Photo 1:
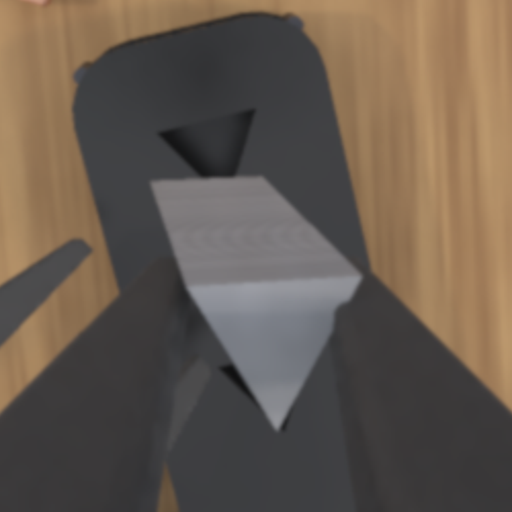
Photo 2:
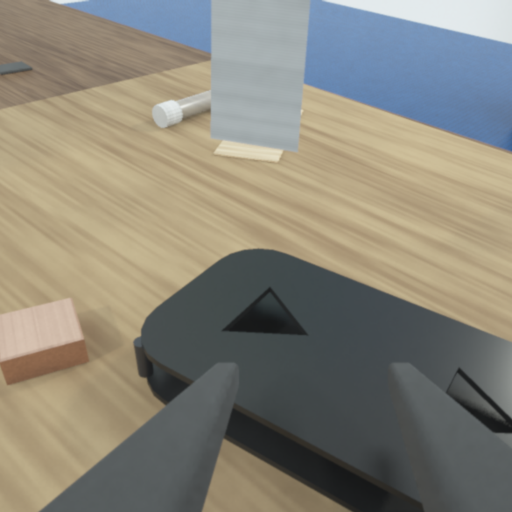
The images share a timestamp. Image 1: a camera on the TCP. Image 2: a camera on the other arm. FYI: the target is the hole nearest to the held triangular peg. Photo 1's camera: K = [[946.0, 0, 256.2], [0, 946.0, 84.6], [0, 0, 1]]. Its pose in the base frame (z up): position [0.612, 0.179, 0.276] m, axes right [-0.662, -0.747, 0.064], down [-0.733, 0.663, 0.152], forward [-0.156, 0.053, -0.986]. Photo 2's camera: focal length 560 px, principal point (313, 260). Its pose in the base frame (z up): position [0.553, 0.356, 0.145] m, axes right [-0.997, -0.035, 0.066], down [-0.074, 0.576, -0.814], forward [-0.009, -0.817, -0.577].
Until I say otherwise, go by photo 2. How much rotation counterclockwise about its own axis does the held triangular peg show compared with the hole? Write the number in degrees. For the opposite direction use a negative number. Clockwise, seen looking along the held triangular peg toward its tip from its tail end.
-13
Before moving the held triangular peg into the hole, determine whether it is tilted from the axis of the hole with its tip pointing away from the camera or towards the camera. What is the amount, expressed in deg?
Towards, 7°
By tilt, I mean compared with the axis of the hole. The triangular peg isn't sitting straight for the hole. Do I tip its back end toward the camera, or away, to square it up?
Toward
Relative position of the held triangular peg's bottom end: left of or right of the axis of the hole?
Left
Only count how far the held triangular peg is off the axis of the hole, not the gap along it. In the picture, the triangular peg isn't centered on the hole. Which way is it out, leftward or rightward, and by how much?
Leftward, 3 mm
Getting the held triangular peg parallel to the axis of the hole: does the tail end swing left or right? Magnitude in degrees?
Left, 2°
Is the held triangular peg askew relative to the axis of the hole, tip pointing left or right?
Left
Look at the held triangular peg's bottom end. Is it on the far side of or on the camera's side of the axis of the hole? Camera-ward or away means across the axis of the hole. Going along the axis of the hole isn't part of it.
Camera's side
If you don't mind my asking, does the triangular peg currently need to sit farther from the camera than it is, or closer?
farther
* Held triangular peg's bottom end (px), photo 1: (206, 210)
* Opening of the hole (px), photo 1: (213, 148)
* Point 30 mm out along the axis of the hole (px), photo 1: (215, 175)
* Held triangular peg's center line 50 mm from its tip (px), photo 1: (245, 278)
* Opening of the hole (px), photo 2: (266, 316)
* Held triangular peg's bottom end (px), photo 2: (261, 138)
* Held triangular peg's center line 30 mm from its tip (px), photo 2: (267, 18)
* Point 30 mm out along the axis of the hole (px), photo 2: (268, 242)
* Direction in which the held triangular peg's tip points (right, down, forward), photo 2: [-0.09, 0.88, 0.47]
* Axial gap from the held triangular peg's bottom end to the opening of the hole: 64 mm
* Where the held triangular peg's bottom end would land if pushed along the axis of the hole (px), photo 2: (259, 318)
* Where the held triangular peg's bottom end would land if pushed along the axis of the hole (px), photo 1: (204, 145)
